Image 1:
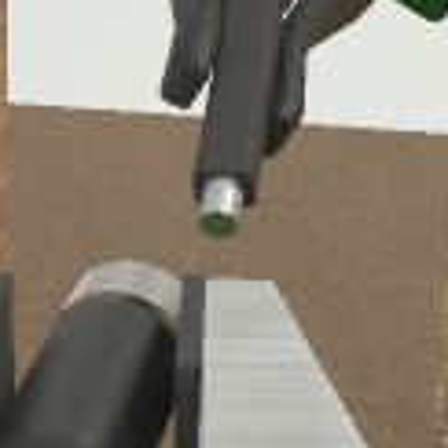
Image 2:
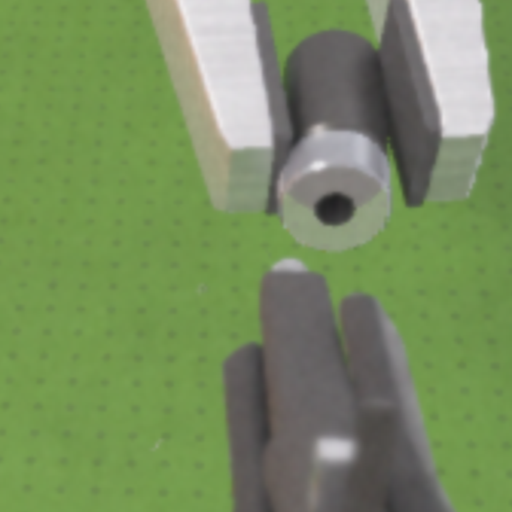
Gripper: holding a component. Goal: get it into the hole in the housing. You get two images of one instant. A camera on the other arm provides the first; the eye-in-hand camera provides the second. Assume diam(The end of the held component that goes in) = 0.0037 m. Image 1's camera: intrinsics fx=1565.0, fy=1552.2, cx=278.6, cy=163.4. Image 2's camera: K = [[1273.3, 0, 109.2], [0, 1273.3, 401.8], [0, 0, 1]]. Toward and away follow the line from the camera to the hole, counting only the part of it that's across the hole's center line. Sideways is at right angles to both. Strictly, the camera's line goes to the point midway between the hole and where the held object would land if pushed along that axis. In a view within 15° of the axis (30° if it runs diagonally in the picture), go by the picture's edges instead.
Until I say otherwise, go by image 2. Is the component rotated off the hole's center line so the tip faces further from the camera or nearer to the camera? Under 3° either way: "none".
Further
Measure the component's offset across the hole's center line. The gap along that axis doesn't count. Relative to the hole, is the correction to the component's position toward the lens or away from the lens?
Away from the lens
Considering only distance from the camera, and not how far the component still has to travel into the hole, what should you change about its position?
Move it farther from the camera
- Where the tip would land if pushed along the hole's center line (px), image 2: (291, 187)
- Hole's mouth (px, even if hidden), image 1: (134, 319)
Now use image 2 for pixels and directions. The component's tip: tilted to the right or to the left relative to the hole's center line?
Left
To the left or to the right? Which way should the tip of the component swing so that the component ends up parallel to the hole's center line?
Right
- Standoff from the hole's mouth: 14.3 mm
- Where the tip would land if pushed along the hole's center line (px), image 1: (188, 298)
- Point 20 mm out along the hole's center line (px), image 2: (336, 339)
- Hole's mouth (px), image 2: (334, 209)
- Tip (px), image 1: (218, 224)
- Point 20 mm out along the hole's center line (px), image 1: (181, 218)
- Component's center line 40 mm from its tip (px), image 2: (326, 492)
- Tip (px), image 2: (289, 276)
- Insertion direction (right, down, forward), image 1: [-0.14, 0.40, -0.91]
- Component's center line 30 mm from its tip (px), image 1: (251, 28)
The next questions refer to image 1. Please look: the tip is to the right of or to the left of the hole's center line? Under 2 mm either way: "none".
Right
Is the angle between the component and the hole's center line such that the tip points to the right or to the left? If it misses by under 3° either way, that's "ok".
Right
